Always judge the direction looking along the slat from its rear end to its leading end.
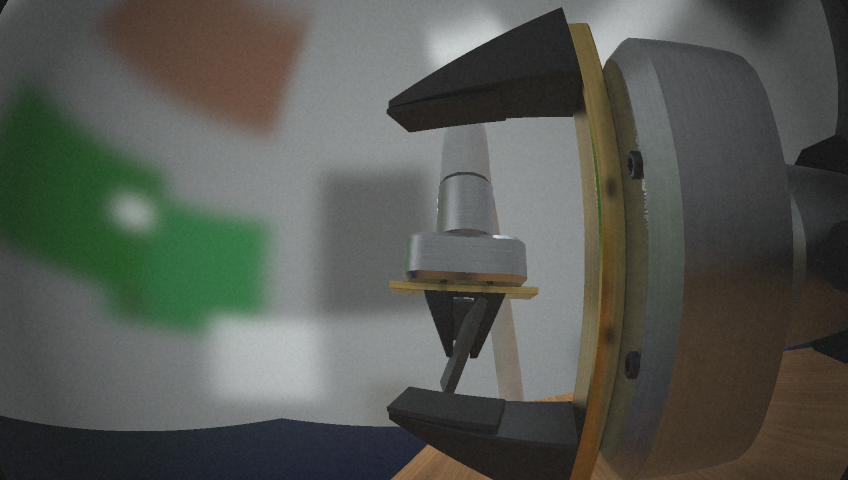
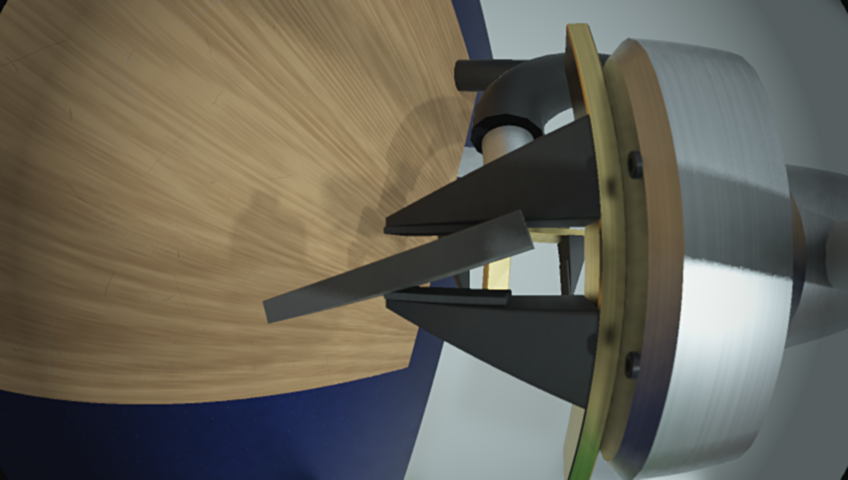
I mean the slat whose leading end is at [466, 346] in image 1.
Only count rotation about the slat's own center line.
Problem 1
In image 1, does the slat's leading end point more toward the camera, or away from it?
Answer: Toward
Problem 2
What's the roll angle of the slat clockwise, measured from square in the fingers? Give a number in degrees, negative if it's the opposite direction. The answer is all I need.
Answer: -18
